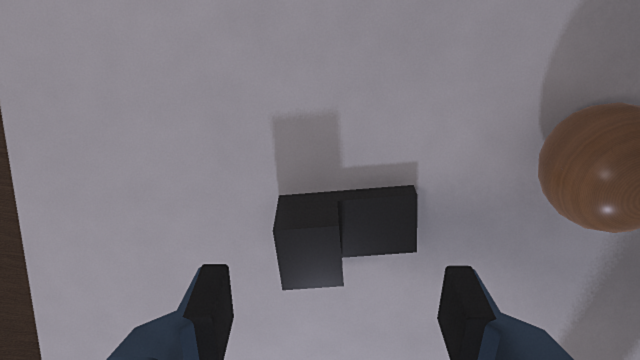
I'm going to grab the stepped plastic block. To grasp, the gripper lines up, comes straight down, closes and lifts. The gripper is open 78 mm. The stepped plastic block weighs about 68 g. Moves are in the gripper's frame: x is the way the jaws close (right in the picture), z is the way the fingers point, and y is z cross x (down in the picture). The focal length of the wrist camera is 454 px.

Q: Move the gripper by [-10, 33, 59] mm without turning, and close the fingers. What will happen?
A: The fingers miss it, and close on air.
